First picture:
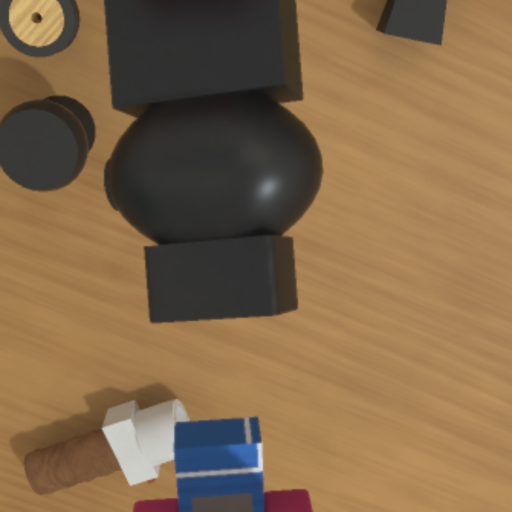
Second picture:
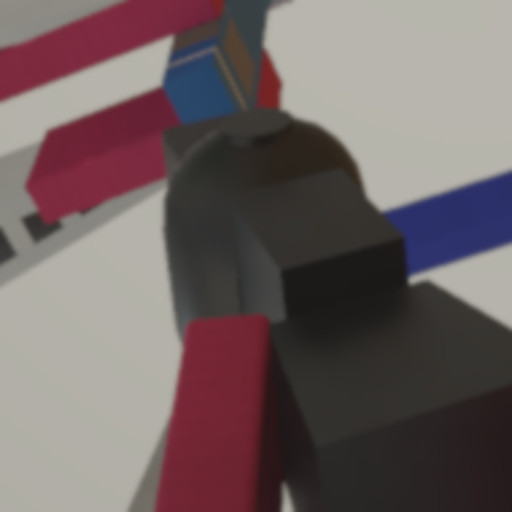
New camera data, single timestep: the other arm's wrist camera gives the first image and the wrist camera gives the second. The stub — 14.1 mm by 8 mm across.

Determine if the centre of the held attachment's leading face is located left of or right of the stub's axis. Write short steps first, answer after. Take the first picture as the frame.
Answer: Leading end at [226, 316], stub at [217, 432]
Gap along the axis ≈ 19.2 mm
Pushed straight on, it lands at [232, 420]
Its miss has a component of 15.6 px right
Scale that way ≈ 6.03 px/mm
Offset = 15.6 / 6.03 = 2.6 mm
Final answer: right
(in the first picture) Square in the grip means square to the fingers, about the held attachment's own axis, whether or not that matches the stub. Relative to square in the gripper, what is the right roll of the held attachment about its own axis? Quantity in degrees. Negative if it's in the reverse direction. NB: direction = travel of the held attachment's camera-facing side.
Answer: 1
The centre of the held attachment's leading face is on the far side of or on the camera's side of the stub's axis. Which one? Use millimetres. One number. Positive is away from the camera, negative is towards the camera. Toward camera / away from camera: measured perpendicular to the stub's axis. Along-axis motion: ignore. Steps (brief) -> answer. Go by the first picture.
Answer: The first picture: leading end at [226, 316], stub at [217, 432]
The second picture: leading end at [224, 189], stub at [206, 113]
Let g be the gap along the axis, d the offset away from the first picture's camera, and s the offset to the right in the first picture
s ≈ 2.6 mm
In the first picture it looks 18.0 mm out along the axis: 0.85 g + 0.53 d - 0.01 s = 18.0
In the second picture it looks 4.2 mm across the axis (right is positive): 0.83 d + 0.56 s = 4.2
Solving: g = 19.1 mm, d = 3.3 mm
Final answer: 3.3
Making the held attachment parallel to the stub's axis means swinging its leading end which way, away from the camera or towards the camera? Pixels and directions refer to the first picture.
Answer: away
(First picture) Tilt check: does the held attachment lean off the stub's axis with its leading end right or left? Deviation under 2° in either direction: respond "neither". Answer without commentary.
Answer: neither
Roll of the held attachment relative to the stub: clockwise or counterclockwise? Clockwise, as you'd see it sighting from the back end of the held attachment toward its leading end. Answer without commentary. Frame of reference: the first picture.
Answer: clockwise
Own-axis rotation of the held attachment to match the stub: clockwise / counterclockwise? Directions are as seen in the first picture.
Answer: counterclockwise
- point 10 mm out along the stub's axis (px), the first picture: [213, 378]
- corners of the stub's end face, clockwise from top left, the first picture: [174, 422], [258, 416], [261, 442], [173, 448]
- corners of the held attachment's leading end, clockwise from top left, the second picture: [159, 128], [268, 104], [285, 246], [179, 274]
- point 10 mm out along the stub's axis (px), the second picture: [199, 147]
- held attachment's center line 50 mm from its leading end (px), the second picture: [344, 361]
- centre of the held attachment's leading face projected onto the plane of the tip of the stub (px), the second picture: [234, 119]
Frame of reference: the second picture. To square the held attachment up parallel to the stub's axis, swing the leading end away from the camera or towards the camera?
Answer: towards
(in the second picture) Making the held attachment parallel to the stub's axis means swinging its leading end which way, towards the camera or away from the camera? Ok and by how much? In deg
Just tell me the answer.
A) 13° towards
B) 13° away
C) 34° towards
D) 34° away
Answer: A
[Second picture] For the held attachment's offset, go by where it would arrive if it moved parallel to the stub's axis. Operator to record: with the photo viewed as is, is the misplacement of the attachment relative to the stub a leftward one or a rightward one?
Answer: Rightward
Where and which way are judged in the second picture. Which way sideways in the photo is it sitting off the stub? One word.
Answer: right
